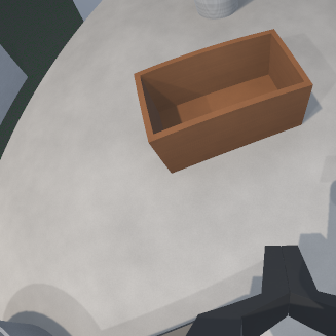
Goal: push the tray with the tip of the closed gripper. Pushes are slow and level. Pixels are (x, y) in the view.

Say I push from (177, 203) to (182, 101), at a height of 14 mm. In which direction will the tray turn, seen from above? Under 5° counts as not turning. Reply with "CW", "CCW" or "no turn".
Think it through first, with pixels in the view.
In the view, it goes mostly up.
The center of mass is at (222, 102). Projected to the push's height, it's at (223, 107).
The push's line passes left of the center of mass.
Pushing up, left of the center of mass, turns it clockwise.
Answer: CW
